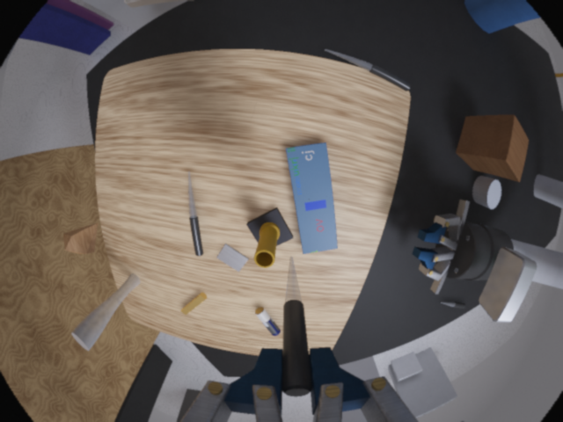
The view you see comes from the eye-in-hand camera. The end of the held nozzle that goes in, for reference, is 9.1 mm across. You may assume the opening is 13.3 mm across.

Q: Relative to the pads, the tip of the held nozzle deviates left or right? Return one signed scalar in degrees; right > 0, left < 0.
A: 0
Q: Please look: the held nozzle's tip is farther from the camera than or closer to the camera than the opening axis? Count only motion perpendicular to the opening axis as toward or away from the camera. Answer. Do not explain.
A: closer
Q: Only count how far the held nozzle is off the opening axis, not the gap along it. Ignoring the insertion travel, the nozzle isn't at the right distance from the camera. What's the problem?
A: It's too close to the camera.
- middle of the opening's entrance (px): (264, 259)
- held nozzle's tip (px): (291, 257)
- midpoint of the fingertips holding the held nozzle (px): (295, 356)
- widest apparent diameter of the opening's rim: 17 px
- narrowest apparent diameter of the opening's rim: 15 px
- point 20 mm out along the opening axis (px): (261, 274)
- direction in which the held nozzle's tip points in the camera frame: [0.00, -0.33, 0.94]
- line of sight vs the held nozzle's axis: 30°
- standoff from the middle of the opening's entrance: 10.4 mm
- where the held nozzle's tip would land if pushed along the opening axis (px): (291, 250)
